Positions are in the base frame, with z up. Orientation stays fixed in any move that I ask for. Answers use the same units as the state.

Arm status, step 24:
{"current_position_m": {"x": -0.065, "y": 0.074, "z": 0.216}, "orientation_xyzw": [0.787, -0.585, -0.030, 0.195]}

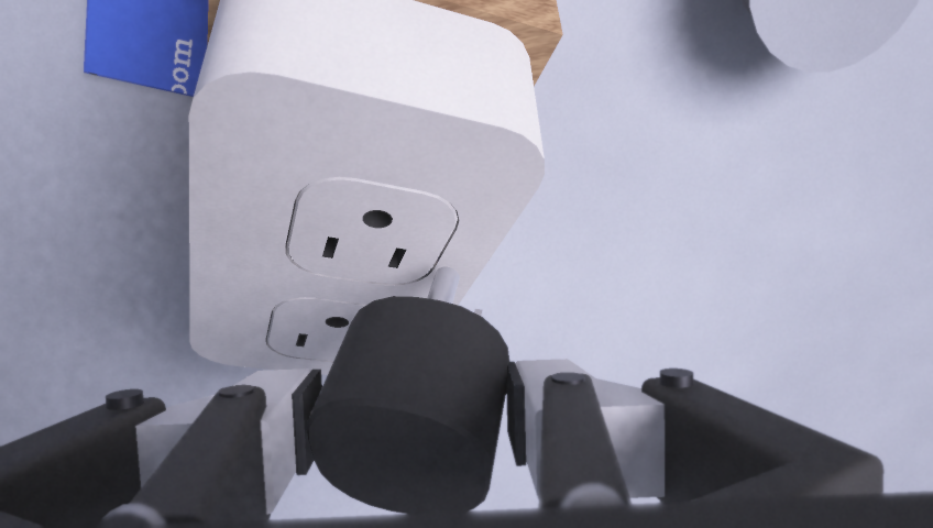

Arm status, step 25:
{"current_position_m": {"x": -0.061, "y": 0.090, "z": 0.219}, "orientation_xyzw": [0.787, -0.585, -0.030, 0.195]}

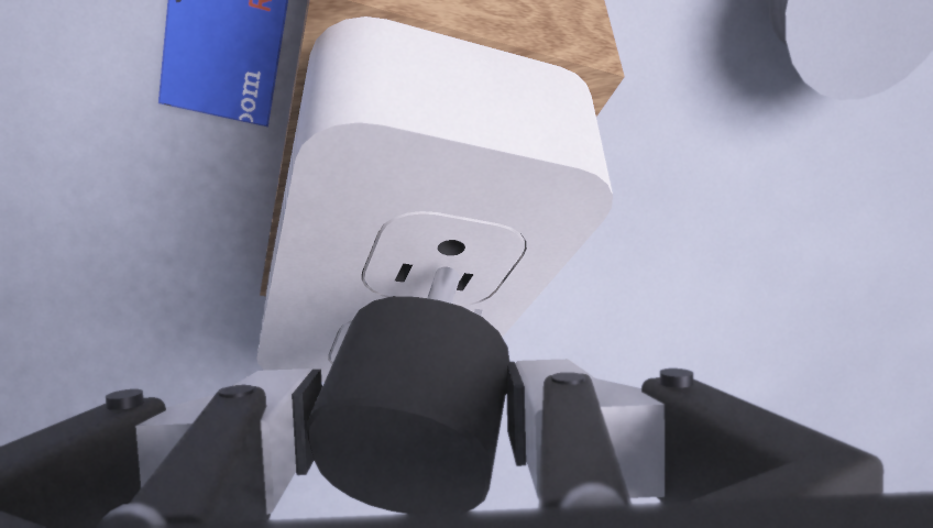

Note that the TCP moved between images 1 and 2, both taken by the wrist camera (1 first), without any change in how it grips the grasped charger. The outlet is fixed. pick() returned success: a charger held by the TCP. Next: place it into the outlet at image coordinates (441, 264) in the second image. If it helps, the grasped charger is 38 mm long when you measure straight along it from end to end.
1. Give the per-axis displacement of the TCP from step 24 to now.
{"x": 0.004, "y": 0.016, "z": 0.003}
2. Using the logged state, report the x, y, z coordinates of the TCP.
{"x": -0.061, "y": 0.090, "z": 0.219}
